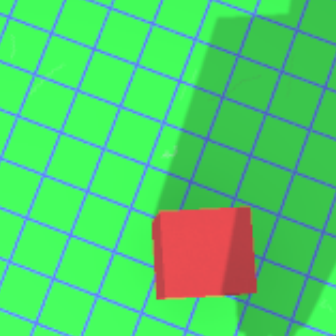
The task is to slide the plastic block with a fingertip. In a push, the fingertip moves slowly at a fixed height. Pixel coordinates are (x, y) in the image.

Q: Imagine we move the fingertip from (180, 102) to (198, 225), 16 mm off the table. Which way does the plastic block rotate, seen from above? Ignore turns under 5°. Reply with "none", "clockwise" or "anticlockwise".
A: none
